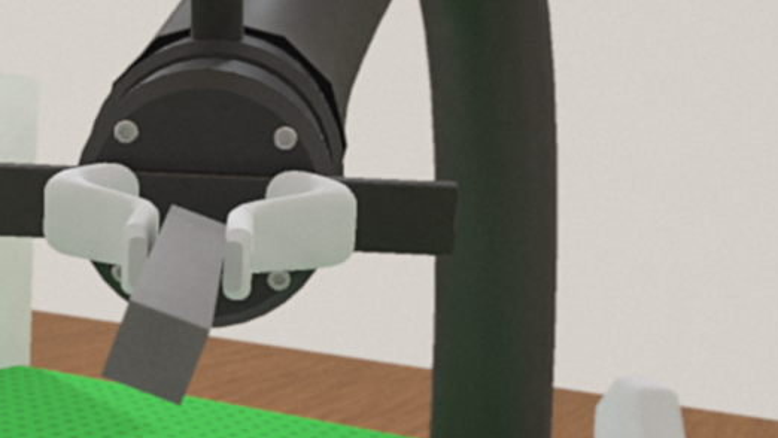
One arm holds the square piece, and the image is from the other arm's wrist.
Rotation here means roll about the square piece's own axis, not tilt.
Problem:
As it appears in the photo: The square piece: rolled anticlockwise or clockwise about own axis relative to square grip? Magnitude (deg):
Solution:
Clockwise, 19°
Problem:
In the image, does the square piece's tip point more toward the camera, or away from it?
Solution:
Toward
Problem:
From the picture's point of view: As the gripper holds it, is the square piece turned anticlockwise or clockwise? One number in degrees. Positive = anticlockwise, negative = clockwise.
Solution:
-19
